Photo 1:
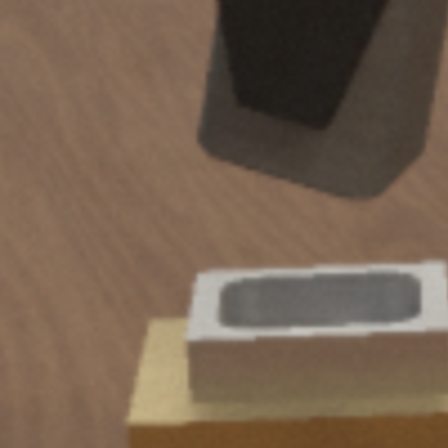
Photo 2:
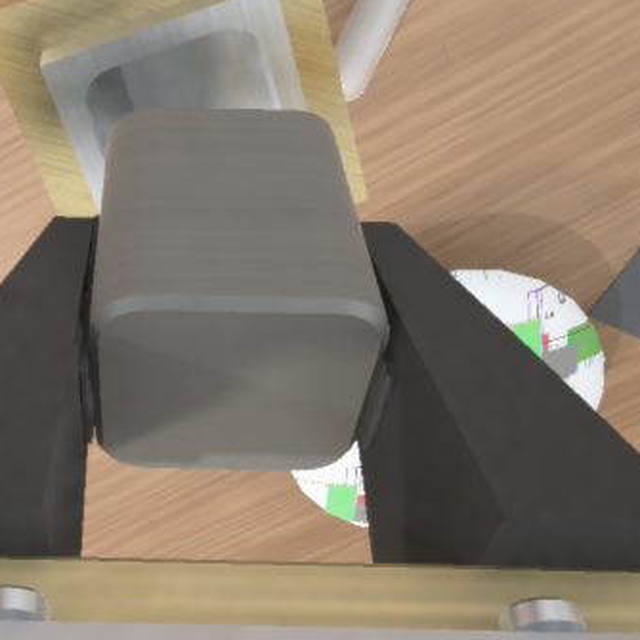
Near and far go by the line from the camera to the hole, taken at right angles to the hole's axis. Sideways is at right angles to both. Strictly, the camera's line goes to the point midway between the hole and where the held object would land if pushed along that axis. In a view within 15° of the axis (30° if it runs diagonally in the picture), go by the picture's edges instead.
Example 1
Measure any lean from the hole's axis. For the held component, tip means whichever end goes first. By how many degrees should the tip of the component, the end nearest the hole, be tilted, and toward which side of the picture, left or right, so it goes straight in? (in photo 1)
13° to the right

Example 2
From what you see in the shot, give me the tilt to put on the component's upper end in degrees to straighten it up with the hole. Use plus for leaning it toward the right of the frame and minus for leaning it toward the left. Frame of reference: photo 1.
-13°

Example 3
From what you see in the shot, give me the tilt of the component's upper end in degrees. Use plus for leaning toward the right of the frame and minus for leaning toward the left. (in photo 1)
13°

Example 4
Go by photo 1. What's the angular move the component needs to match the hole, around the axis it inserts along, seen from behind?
18 degrees counterclockwise

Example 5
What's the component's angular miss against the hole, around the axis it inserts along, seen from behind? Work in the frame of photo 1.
18 degrees clockwise

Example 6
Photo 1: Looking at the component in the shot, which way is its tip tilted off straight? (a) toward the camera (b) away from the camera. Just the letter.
b

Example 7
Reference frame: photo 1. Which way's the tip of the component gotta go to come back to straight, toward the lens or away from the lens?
Toward

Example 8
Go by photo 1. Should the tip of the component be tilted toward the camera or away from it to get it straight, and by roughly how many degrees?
Toward the camera, 11°
